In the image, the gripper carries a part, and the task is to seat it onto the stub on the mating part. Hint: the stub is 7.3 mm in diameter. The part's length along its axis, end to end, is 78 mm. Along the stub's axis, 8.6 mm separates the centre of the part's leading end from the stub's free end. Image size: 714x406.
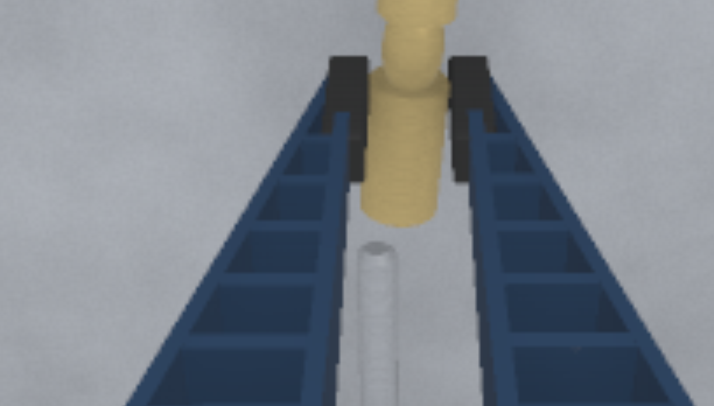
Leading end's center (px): (398, 206)
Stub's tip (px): (376, 248)
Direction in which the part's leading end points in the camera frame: [-0.08, 0.91, 0.41]
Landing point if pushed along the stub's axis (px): (398, 247)
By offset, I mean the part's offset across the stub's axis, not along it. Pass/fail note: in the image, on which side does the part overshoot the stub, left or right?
Right
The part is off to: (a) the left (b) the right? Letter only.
b
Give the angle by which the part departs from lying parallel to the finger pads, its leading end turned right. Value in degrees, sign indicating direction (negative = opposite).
-5
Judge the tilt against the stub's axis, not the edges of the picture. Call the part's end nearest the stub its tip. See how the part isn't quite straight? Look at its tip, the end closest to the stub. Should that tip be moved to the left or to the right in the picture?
Right
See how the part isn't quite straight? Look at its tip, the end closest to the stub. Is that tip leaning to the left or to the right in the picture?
Left
